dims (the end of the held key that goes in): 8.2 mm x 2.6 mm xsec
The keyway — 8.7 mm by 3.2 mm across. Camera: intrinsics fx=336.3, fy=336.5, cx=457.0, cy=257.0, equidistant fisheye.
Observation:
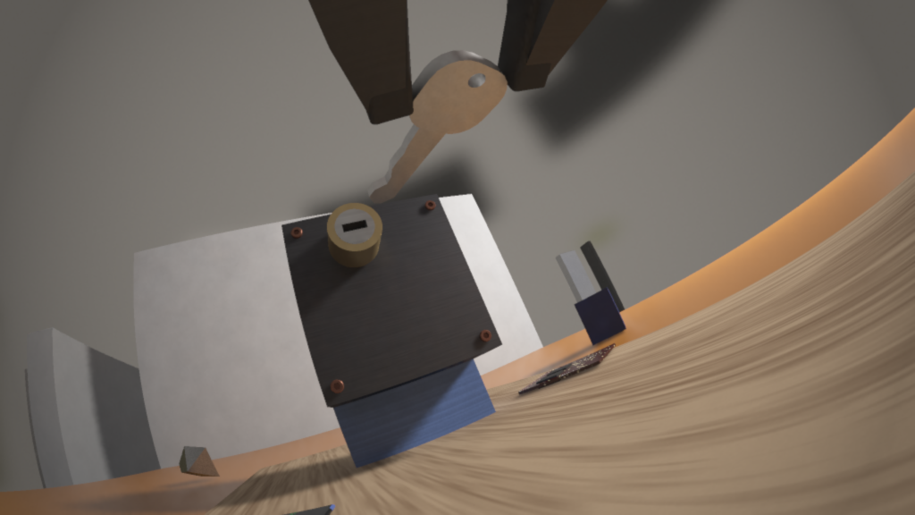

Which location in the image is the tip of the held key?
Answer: (376, 199)

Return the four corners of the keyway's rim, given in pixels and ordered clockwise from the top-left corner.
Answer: (341, 224), (365, 219), (367, 227), (343, 232)

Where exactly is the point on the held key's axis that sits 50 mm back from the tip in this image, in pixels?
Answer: (483, 63)

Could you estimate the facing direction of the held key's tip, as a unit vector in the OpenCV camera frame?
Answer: [-0.58, 0.46, 0.68]

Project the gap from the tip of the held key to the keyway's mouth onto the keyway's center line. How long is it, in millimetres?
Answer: 21.1 mm

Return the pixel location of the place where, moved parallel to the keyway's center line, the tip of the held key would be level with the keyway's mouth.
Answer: (370, 235)

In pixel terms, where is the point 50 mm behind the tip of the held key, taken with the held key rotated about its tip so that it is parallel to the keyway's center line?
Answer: (408, 44)

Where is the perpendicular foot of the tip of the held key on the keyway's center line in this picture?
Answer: (357, 189)

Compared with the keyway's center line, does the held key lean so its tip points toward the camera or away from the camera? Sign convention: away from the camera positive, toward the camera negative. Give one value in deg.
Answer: -5

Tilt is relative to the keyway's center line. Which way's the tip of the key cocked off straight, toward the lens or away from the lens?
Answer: Toward

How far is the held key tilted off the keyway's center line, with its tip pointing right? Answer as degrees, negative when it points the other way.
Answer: -19

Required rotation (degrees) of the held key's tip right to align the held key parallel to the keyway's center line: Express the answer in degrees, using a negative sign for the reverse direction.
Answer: 19

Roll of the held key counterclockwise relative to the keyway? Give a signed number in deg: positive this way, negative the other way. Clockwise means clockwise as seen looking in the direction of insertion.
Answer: 0

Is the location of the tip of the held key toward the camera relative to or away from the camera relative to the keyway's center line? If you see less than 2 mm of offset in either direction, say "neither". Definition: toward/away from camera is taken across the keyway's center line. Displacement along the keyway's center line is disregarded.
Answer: Toward
